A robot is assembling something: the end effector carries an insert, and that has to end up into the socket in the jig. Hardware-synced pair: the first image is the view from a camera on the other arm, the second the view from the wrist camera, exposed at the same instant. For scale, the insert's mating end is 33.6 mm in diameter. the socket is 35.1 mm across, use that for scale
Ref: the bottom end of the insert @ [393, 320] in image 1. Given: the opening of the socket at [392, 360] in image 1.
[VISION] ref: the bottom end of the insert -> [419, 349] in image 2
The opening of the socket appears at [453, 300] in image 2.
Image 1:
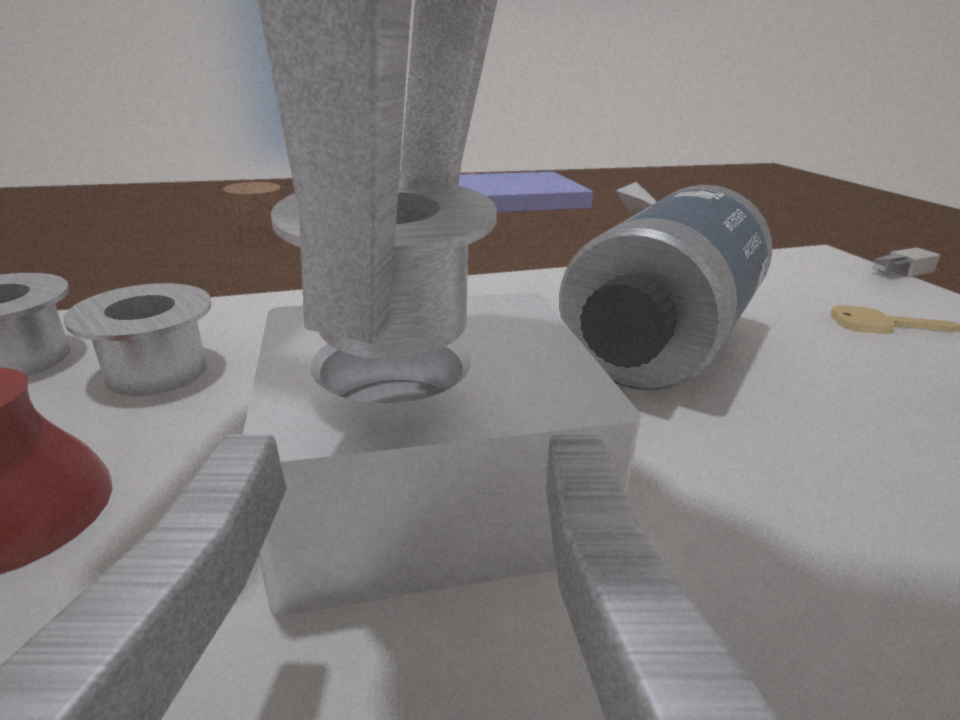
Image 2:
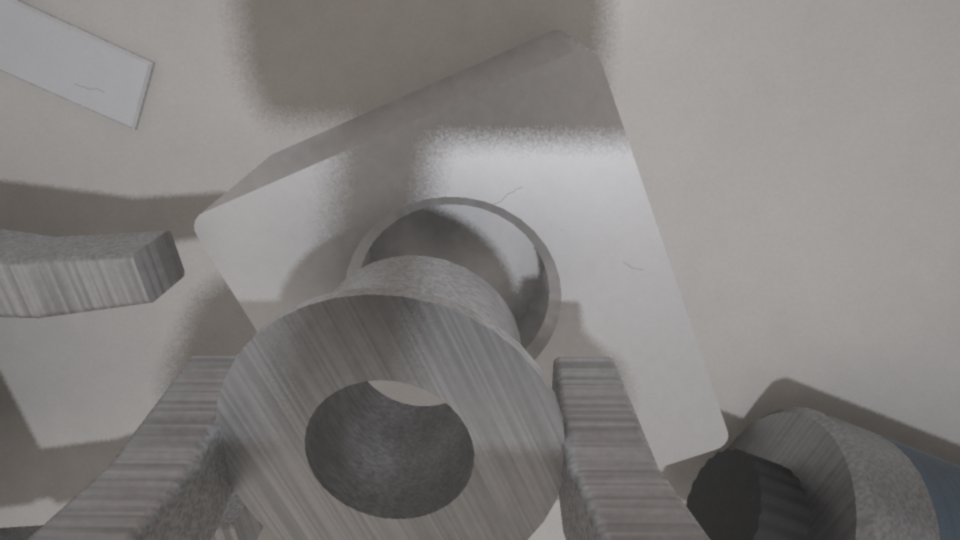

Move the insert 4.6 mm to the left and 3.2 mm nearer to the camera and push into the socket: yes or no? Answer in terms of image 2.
No. That move goes the wrong way. Tilt the insert's tail end 3.2° to the right, pivoting on its leading end. Shift the insert 4.6 mm to the right and 3.2 mm nearer to the camera. Then slide it straight in.
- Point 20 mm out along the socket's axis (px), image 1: [388, 284]
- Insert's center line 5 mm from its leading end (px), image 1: [392, 300]
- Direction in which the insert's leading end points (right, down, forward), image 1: [-0.02, 0.85, 0.52]
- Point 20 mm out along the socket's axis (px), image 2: [447, 357]
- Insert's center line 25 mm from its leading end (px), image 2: [390, 446]
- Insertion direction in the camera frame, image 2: [0.01, -0.40, 0.92]
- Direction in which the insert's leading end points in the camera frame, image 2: [0.06, -0.40, 0.91]
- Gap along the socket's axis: 13.4 mm
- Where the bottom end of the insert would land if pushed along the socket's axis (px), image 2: [425, 312]
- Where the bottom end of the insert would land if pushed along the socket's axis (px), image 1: [395, 371]
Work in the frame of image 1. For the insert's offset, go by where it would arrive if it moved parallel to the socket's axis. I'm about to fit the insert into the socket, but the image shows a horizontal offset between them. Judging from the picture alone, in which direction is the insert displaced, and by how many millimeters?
Right, 0.8 mm.
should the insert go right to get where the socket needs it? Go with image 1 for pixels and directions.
no
